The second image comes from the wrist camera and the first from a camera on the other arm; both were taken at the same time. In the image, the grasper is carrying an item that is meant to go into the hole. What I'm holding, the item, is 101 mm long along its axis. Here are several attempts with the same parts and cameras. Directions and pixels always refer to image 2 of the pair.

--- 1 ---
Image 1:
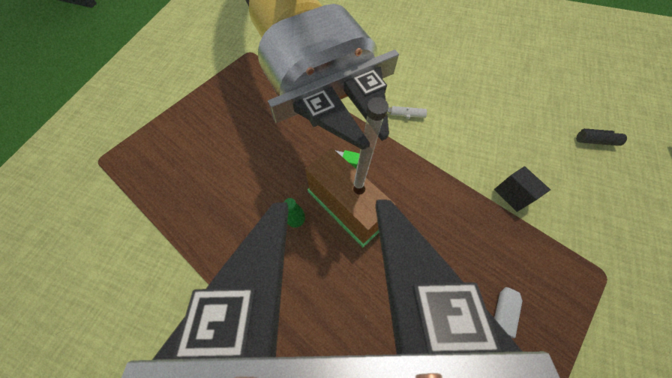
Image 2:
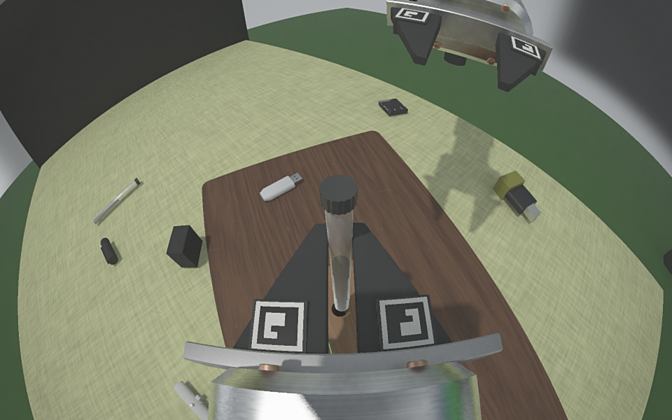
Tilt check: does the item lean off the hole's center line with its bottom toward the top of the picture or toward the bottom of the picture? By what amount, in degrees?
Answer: 3° down
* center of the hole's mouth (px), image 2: [339, 308]
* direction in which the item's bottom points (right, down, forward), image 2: [0.03, 0.64, 0.77]

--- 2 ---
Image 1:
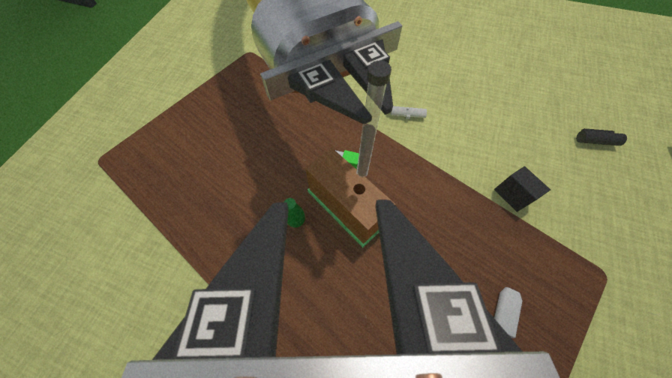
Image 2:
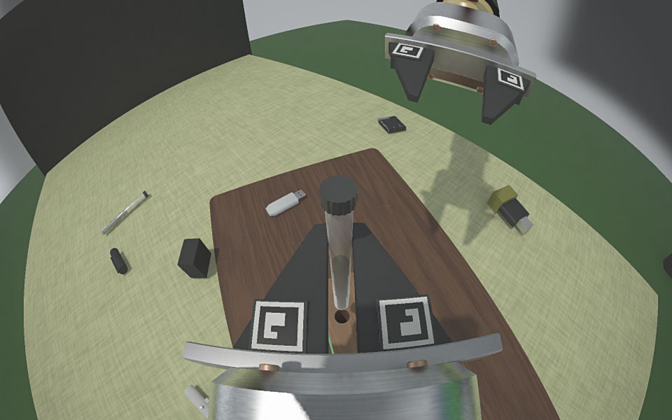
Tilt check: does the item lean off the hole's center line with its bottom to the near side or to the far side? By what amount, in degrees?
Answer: 0°
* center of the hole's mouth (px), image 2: [342, 316]
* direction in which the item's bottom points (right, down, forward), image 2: [0.03, 0.63, 0.78]
